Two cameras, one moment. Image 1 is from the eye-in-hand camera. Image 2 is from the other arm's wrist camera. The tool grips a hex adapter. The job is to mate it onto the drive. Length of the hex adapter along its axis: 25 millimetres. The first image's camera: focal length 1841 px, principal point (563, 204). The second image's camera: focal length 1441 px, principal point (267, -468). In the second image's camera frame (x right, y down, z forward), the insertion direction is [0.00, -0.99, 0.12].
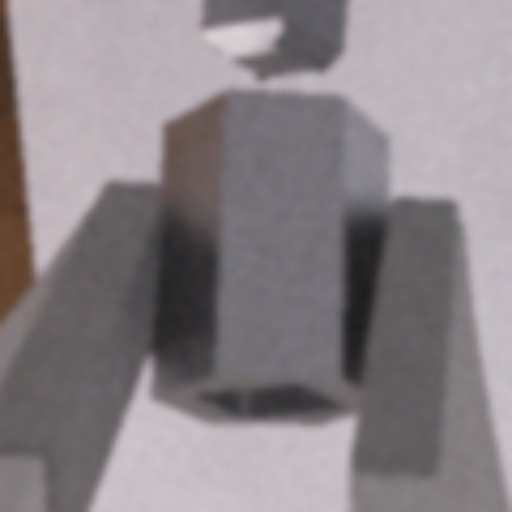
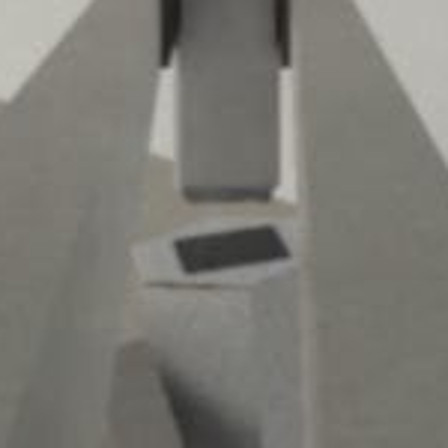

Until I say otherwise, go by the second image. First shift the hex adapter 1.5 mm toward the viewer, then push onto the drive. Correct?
No. Tilt the hex adapter's tail end 5° to the left, pivoting on its leading end. Roll it 10° anticlockwise, as seen from its tail end. Then make that move, and push it straight on.
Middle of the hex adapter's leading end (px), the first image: (278, 128)
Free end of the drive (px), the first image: (271, 64)
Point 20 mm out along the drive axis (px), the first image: (251, 284)
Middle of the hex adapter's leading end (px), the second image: (230, 248)
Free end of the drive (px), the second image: (228, 192)
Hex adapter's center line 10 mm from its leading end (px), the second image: (240, 364)
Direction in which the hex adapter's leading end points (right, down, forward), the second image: [-0.09, -0.99, 0.14]
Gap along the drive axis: 5.5 mm
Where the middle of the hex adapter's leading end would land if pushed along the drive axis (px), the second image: (230, 186)
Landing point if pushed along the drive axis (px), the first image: (283, 69)
